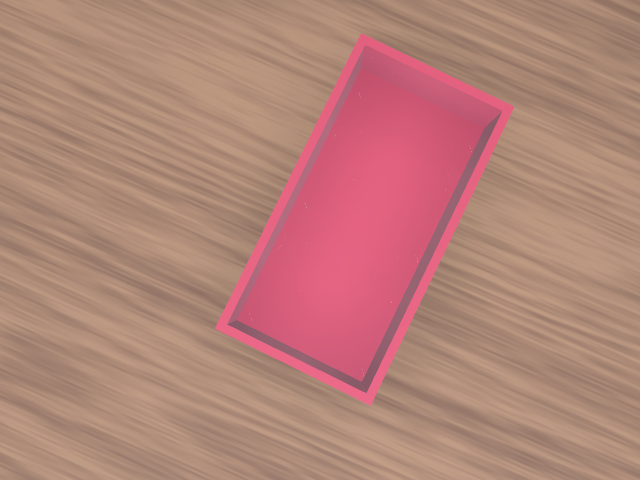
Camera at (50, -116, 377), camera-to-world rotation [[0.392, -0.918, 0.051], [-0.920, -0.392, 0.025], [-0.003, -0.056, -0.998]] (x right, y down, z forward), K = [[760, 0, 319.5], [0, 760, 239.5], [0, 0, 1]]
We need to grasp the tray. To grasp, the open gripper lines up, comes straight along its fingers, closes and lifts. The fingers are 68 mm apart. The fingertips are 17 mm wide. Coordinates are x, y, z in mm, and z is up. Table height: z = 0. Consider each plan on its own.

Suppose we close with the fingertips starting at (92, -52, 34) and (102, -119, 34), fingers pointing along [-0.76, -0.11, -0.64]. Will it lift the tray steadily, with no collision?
Yes

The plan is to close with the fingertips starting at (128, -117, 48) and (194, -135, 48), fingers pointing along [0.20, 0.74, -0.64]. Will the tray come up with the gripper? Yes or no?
No

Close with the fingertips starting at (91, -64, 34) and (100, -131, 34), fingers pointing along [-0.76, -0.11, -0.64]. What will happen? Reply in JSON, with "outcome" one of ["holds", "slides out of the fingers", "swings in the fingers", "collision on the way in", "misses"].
{"outcome": "holds"}

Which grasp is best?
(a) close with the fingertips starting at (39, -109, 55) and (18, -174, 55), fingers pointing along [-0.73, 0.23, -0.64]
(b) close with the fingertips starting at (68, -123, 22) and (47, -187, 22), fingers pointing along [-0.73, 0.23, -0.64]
(b)
